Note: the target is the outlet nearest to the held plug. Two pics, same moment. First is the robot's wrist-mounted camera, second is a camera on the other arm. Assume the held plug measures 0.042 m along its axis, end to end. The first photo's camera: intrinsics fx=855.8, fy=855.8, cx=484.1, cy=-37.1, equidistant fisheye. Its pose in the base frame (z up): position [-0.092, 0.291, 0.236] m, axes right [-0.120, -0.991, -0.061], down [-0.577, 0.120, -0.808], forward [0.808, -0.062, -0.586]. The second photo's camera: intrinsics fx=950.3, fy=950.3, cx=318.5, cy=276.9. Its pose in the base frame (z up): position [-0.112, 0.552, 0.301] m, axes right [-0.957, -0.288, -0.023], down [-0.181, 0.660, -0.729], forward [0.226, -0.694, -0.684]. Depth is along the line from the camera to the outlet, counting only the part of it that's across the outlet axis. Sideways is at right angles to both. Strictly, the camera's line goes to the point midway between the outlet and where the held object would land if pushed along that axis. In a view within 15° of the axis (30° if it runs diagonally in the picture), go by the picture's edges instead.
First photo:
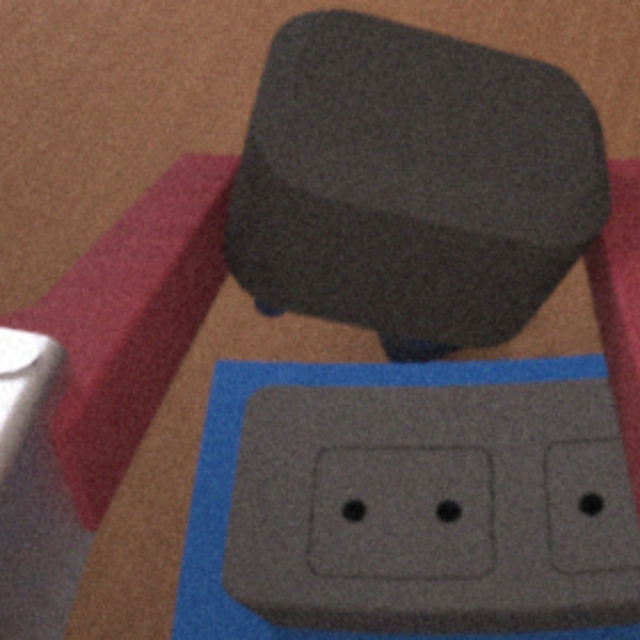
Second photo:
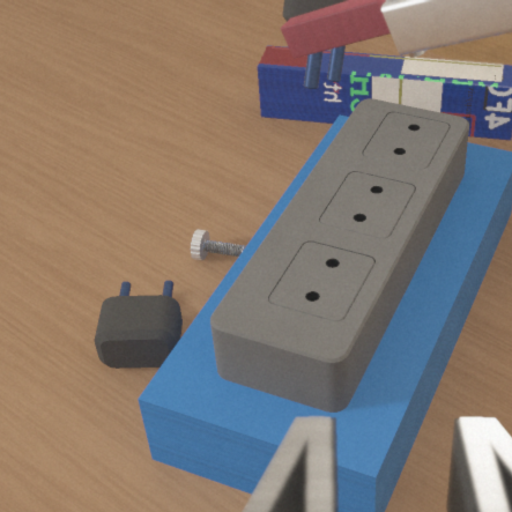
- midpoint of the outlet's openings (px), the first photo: (401, 511)
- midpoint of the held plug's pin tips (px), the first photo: (344, 321)
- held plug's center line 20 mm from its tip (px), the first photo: (385, 237)
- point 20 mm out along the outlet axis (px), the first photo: (385, 480)
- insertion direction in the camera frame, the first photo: [0.06, 0.81, 0.59]
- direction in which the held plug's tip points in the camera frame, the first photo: [-0.34, 0.76, 0.56]
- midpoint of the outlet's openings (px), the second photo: (322, 279)
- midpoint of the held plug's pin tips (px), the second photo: (322, 84)
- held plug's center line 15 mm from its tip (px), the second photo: (329, 35)
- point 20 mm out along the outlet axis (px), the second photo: (321, 237)
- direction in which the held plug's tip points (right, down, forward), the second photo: [-0.14, 0.92, 0.37]
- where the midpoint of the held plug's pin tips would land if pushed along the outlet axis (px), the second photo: (326, 272)
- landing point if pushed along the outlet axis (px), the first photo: (421, 511)
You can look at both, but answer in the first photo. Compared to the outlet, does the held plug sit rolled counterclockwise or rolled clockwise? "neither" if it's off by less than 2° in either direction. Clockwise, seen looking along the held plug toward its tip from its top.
neither
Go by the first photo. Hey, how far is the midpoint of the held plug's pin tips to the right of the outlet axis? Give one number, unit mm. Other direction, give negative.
4
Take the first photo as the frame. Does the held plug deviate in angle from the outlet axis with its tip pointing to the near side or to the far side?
far side
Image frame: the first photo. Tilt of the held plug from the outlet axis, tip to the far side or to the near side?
far side
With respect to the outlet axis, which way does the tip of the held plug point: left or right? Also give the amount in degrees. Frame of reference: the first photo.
20.9° left
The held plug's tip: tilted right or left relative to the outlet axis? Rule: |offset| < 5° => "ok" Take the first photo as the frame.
left
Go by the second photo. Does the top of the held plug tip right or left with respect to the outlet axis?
right
